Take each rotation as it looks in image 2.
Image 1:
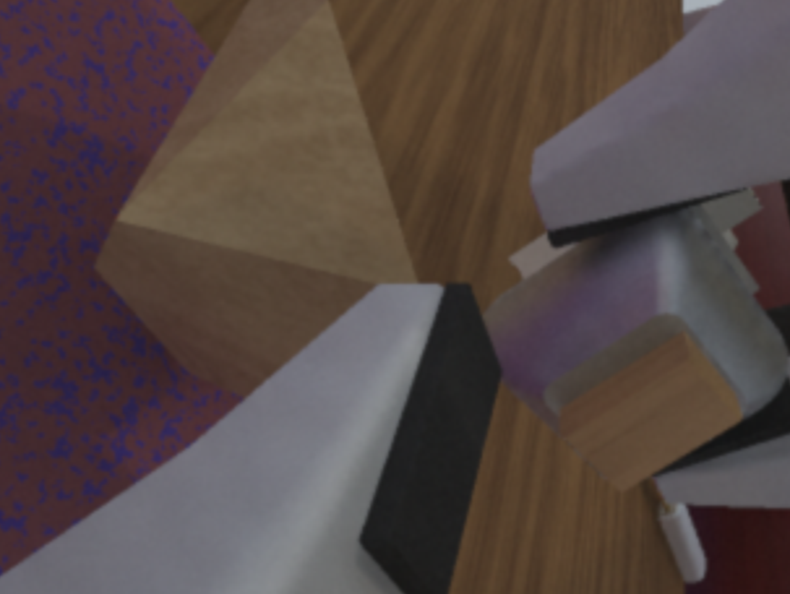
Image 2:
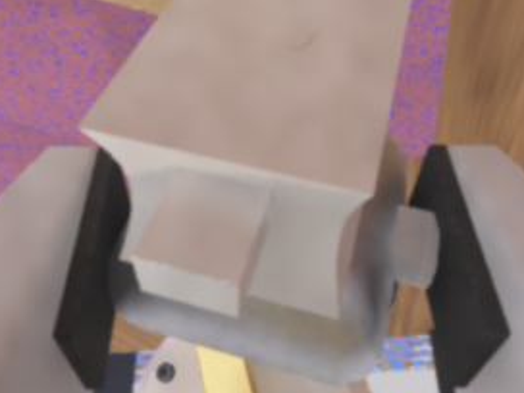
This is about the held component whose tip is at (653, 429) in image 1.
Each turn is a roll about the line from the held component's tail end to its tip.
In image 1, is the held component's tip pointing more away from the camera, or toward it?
toward

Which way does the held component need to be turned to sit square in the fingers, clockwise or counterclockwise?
counterclockwise
